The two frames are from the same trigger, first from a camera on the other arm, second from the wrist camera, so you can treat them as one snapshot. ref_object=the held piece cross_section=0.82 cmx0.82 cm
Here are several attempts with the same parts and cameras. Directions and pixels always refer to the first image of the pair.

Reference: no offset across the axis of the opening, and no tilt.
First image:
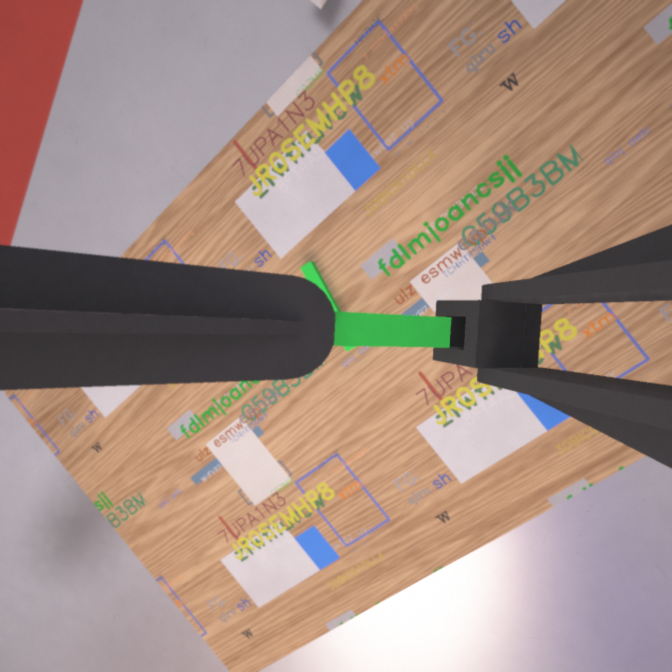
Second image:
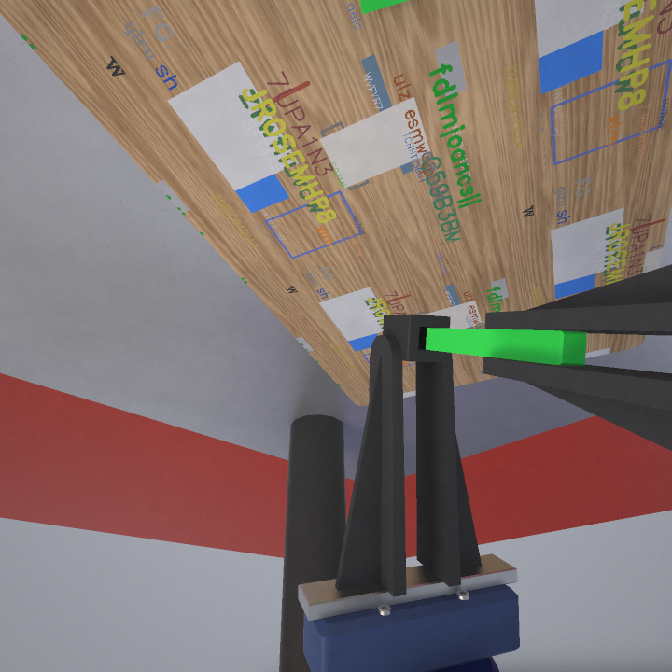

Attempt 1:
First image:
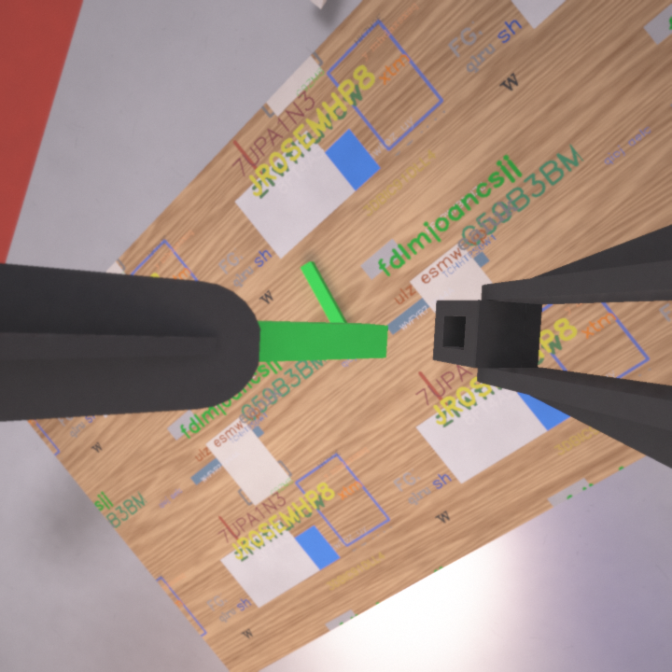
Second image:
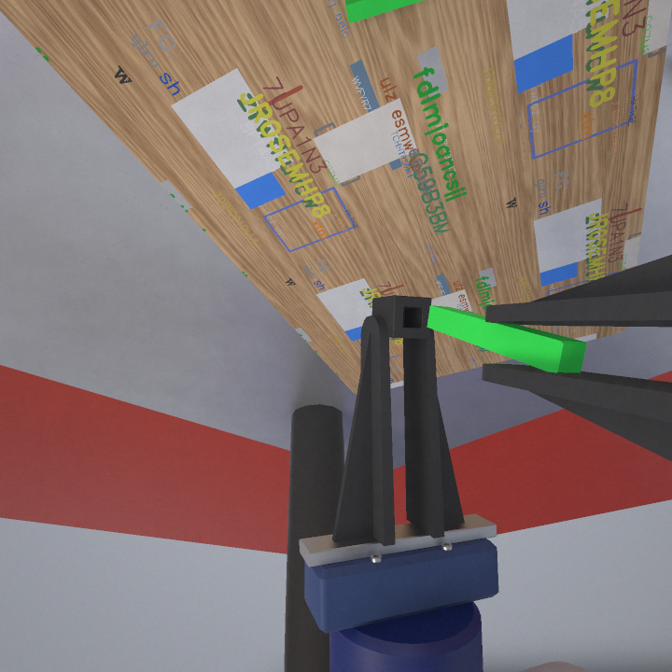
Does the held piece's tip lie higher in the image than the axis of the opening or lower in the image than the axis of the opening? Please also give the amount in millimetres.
lower, 2.8 mm
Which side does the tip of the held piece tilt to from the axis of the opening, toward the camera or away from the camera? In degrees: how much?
away, 10 degrees
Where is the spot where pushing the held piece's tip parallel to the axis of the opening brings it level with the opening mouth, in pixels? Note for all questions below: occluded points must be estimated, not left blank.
(453, 341)

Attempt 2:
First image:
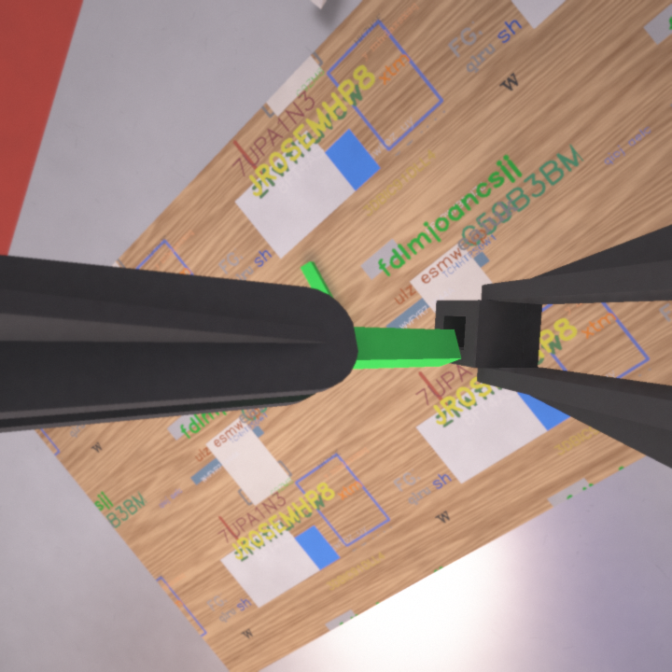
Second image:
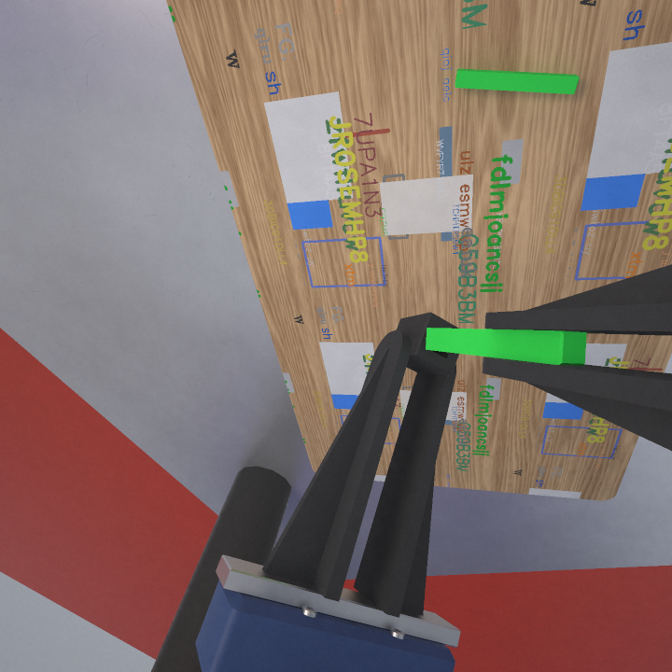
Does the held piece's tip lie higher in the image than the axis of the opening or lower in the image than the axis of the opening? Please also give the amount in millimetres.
lower, 4.6 mm
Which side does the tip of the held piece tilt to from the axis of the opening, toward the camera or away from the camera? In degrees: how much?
away, 7 degrees
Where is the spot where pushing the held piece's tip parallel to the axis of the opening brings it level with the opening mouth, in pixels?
(453, 348)

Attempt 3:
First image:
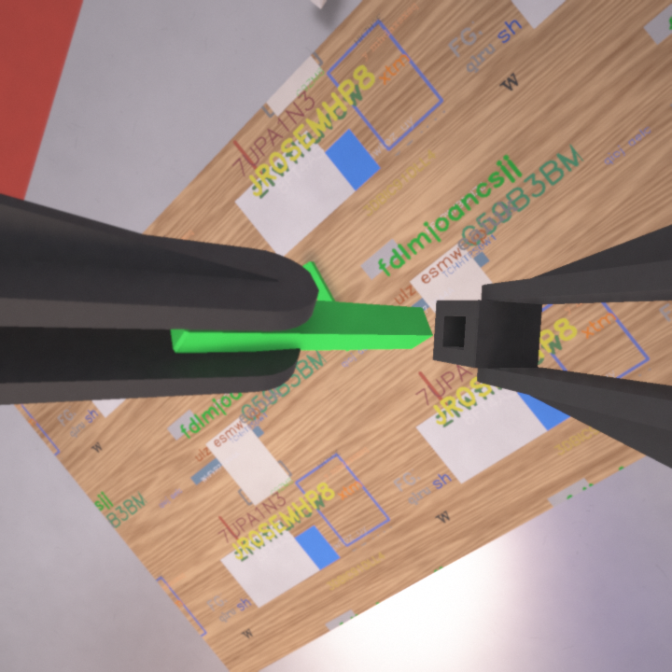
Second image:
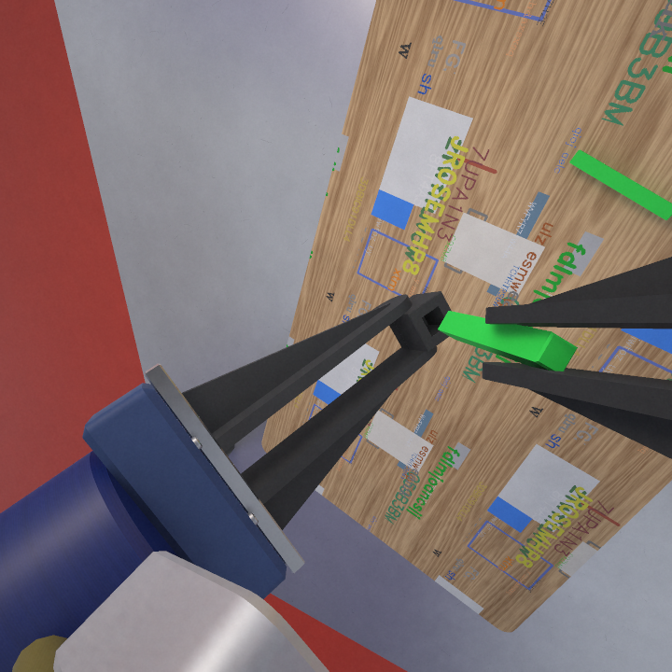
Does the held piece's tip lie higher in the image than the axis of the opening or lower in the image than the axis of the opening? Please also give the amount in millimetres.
higher, 0.6 mm
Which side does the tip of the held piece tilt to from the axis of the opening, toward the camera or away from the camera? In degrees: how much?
away, 12 degrees
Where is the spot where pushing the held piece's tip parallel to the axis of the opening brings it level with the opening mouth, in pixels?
(457, 329)

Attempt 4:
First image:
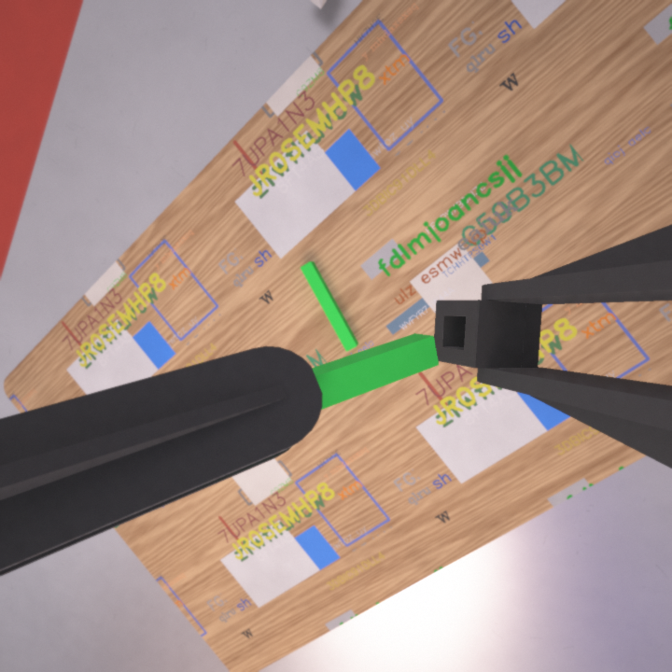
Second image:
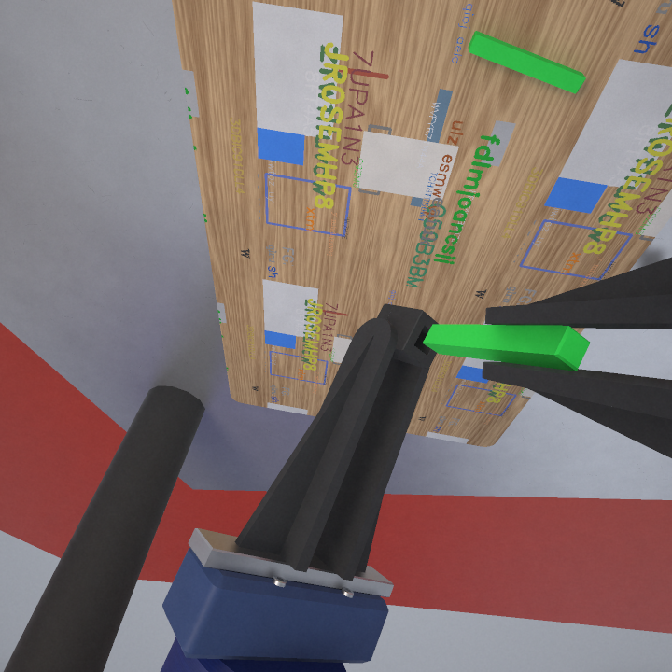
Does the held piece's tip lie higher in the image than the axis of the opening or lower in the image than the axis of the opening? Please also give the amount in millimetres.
lower, 4.7 mm
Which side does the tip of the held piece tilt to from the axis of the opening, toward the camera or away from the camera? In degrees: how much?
toward, 1 degree
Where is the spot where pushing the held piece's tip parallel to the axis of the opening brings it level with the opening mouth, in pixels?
(452, 348)

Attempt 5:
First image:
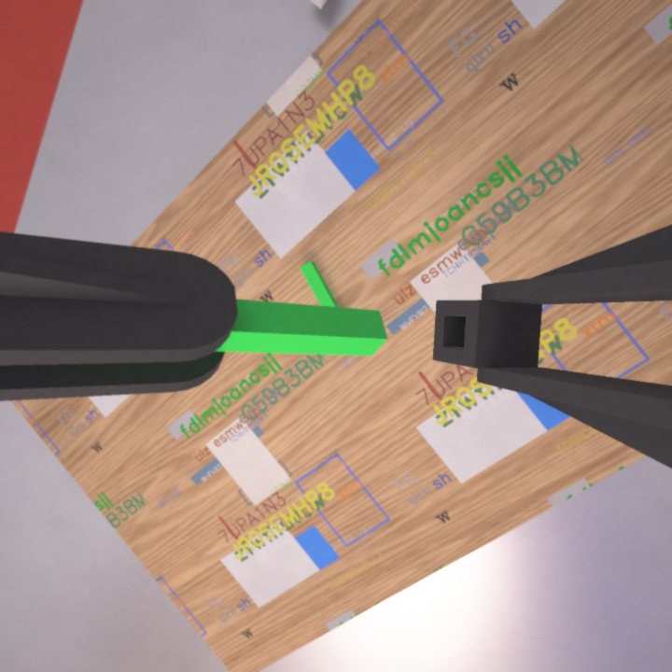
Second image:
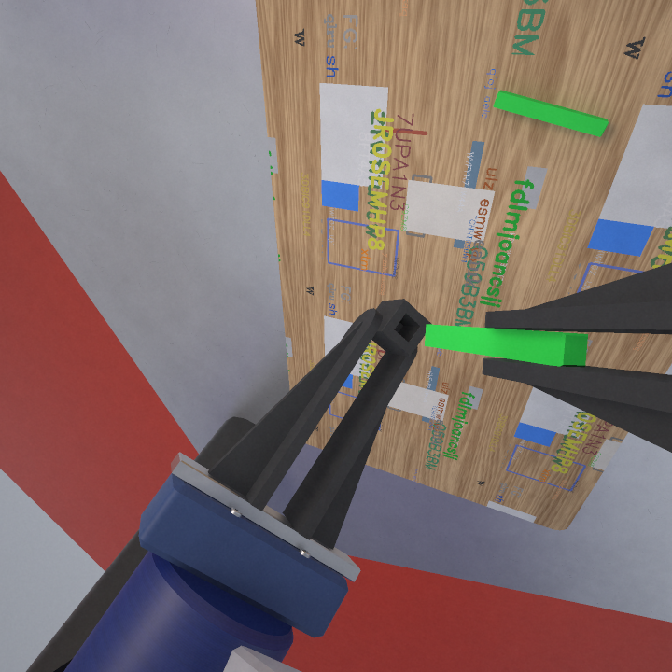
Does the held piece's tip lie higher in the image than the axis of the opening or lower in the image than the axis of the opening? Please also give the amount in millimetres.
lower, 1.0 mm
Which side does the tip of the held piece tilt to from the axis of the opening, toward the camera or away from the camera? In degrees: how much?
away, 1 degree
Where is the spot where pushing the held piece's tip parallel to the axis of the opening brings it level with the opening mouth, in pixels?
(462, 336)
